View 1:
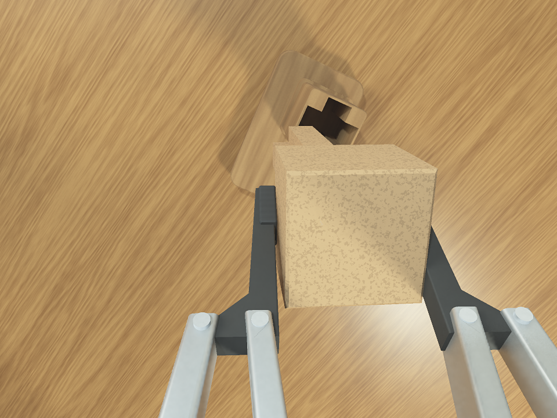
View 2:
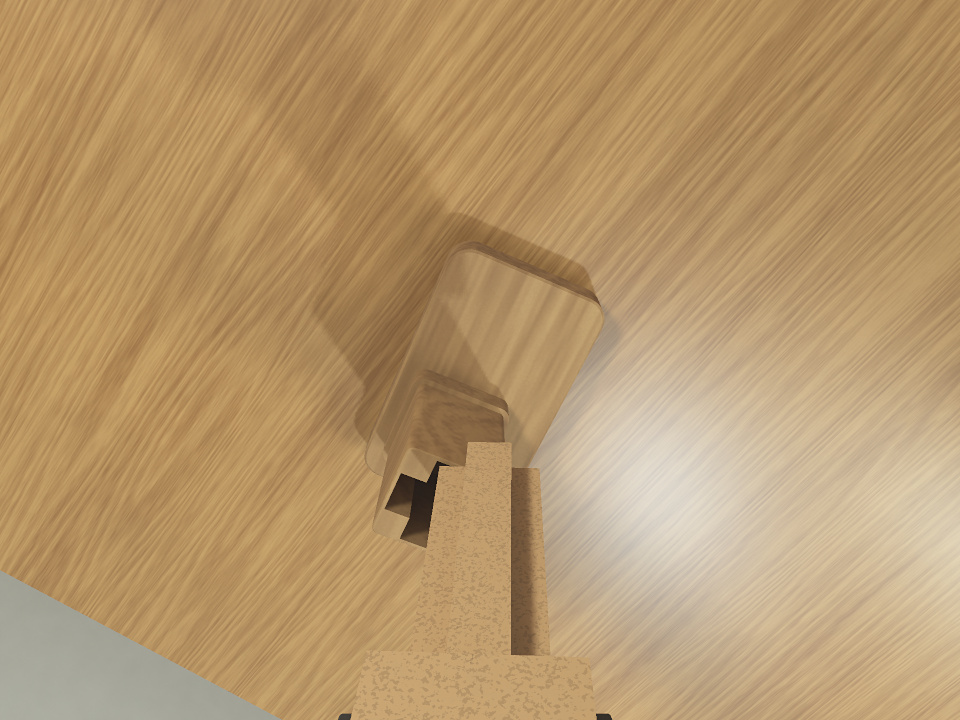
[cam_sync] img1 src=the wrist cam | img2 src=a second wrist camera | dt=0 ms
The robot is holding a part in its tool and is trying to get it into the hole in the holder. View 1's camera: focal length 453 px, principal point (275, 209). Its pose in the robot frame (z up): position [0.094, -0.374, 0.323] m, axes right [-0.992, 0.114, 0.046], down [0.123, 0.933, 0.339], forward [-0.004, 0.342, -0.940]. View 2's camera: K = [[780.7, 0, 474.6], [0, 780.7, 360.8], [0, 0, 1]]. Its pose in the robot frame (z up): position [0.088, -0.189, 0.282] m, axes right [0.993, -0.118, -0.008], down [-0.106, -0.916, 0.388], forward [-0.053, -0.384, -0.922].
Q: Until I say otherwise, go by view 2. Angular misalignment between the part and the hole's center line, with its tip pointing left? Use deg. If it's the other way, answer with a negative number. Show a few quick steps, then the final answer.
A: Tip at (489, 483)
50 mm back along its center line: (483, 594)
If it were straight, that would be at (491, 590)
The difference has a component of 7.0 px left
At about 4.04 px/mm, that's 7.0 / 4.04 = 1.7 mm
Its rear end leans asin(1.7 / 50) = 2° that way, so its tip points right
=> -2
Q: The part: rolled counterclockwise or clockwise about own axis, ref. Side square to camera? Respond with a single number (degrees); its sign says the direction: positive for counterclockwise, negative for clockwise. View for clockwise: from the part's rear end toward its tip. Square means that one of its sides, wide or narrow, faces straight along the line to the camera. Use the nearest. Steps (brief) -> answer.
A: Across its tip, its midline runs from (444, 482) to (534, 484)
Square to the camera, that would run from (444, 480) to (534, 485)
So it's rolled about 2° counterclockwise
=> +2
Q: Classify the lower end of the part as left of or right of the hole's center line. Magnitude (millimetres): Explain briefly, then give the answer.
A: Tip at (489, 483), hole at (438, 508)
Gap along the axis ≈ 4.9 mm
Pushed straight in, it lands at (489, 474)
Its miss has a component of 49.0 px right
Scale that way ≈ 3.17 px/mm
Offset = 49.0 / 3.17 = 15.5 mm
=> 15.5 mm right
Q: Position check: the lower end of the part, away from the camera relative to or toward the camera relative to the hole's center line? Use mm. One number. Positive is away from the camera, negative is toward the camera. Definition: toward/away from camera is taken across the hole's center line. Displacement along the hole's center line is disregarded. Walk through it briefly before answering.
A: View 2: tip at (489, 483), hole at (438, 508)
View 1: tip at (299, 153), hole at (327, 128)
Let g be the gap along the axis, d the offset away from view 2's camera, and s the offset to the right in view 2
s ≈ 15.4 mm
In view 2 it looks -8.9 mm out along the axis: 0.55 g + 0.83 d - 0.05 s = -8.9
In view 1 it looks -0.7 mm out along the axis: 0.23 g - 0.68 d - 0.7 s = -0.7
Solving: g = 5.0 mm, d = -13.1 mm
=> -13.1
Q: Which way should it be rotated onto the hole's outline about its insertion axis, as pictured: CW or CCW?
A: CW
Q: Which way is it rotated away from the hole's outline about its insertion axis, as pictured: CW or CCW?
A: CCW
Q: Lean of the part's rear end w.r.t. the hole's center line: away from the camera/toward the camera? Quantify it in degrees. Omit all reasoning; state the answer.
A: 1 degree away
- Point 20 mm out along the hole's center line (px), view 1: (333, 135)
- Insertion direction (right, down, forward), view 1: [-0.05, -0.34, 0.94]
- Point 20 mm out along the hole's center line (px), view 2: (435, 546)
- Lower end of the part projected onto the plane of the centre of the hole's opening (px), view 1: (298, 151)
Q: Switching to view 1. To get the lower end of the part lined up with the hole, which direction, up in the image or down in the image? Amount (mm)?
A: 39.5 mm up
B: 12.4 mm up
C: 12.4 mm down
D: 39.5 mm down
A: B
